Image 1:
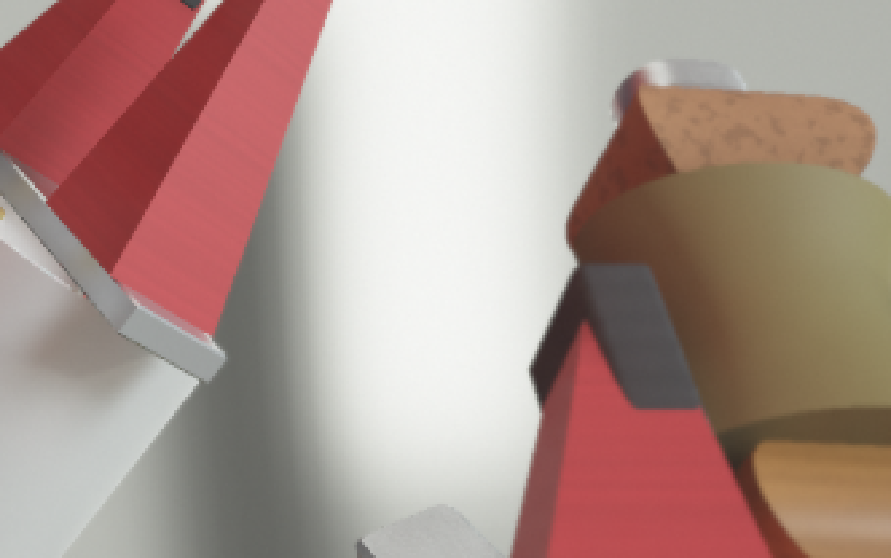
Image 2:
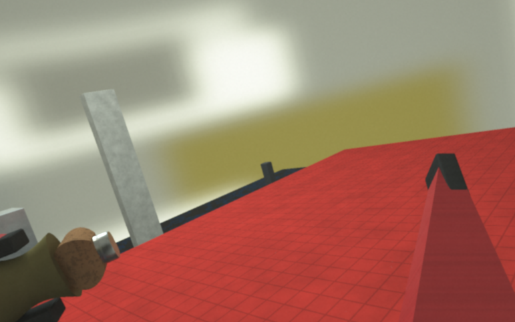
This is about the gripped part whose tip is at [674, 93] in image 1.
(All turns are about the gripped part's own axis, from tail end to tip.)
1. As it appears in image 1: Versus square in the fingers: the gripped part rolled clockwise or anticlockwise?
clockwise
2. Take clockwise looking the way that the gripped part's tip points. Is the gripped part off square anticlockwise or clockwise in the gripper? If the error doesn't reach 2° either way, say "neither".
clockwise
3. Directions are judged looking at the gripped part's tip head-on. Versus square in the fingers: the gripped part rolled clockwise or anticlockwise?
anticlockwise
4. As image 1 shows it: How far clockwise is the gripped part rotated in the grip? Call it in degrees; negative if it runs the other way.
5
